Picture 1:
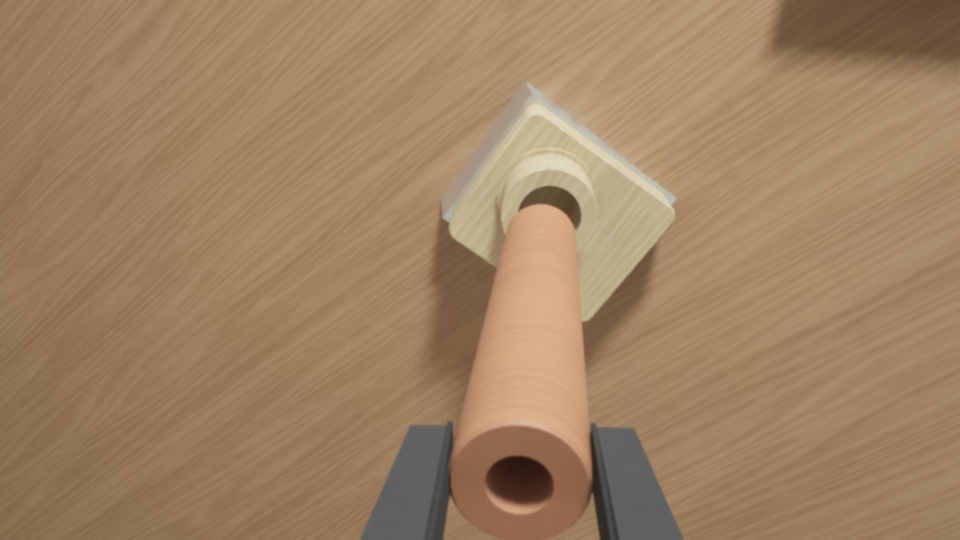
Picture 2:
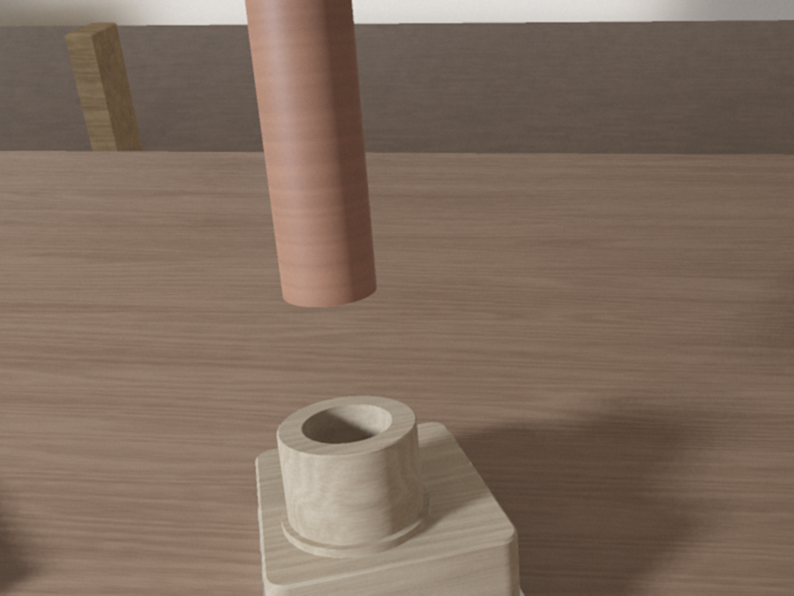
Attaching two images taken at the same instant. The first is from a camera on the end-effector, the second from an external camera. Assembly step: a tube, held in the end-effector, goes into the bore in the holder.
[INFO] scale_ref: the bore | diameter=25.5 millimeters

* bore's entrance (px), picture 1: (549, 216)
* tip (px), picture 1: (540, 238)
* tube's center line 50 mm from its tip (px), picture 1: (535, 290)
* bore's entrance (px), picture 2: (346, 423)
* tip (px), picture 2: (330, 291)
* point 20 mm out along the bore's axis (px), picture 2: (339, 355)
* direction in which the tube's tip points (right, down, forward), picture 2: [0.07, 0.94, 0.32]
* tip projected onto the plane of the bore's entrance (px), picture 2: (346, 433)
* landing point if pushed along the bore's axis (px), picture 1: (537, 205)
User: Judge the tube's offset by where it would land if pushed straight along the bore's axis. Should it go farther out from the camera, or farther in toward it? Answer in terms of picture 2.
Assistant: Farther out from the camera, 6.6 mm.
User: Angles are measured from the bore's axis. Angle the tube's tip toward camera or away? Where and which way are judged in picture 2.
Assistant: toward
